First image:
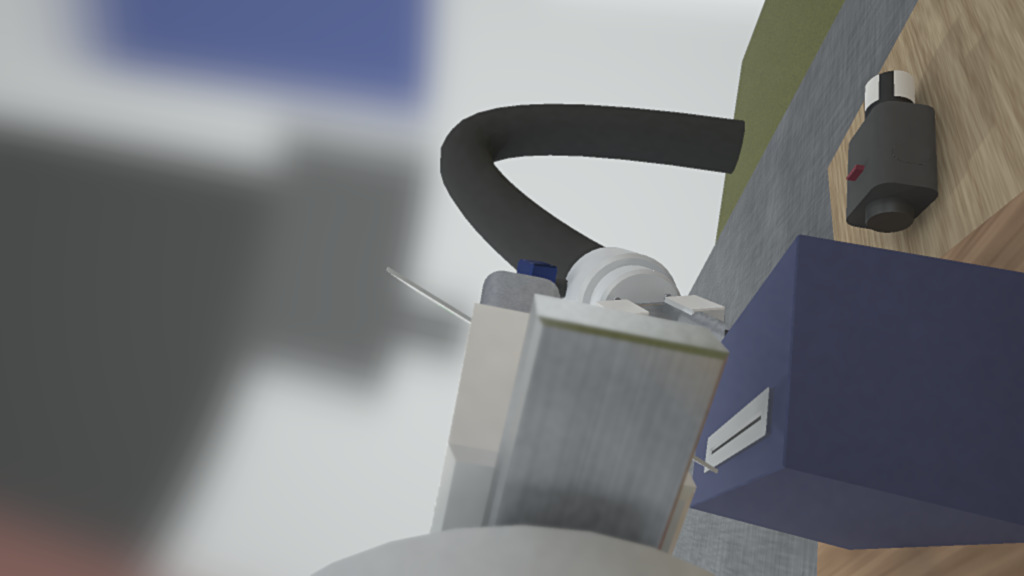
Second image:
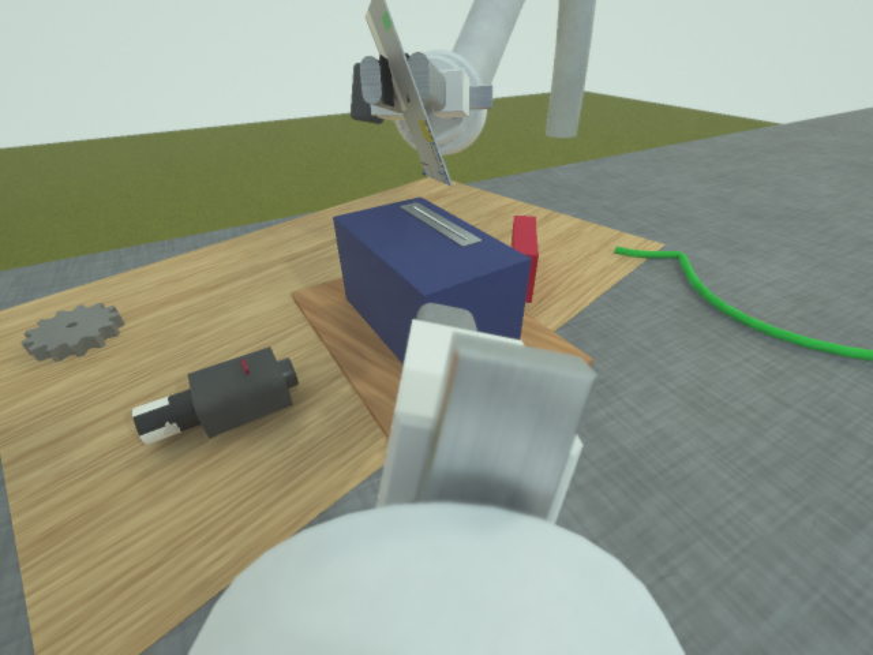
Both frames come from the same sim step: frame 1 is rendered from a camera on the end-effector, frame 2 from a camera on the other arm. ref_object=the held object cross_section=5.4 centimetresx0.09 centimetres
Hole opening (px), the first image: (731, 436)
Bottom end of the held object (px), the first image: (678, 449)
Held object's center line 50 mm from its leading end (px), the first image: (518, 351)
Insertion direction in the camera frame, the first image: [0.96, 0.20, -0.18]
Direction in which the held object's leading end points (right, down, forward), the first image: [0.85, 0.52, -0.02]
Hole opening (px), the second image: (437, 221)
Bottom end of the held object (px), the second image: (438, 181)
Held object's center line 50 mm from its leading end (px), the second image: (402, 85)
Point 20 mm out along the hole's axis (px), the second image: (437, 185)
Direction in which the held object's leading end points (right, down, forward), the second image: [0.37, 0.80, 0.48]
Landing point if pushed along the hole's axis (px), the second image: (439, 209)
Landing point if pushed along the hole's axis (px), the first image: (742, 465)
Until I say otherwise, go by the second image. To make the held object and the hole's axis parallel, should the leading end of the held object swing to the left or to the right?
Left
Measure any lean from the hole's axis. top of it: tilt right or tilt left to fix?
right
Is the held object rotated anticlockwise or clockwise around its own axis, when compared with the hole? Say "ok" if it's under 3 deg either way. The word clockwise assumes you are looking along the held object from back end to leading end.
Clockwise
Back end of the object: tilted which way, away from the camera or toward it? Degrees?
Away from the camera, 6°
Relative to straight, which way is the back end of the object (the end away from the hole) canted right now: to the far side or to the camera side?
Far side
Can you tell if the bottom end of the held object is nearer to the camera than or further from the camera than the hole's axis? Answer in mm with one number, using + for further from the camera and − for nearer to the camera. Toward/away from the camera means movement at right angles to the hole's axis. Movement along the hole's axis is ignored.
18.1
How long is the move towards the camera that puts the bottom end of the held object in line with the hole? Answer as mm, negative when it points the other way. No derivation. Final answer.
18.1
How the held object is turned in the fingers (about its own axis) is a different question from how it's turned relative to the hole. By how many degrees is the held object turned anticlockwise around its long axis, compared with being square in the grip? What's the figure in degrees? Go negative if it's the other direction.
24
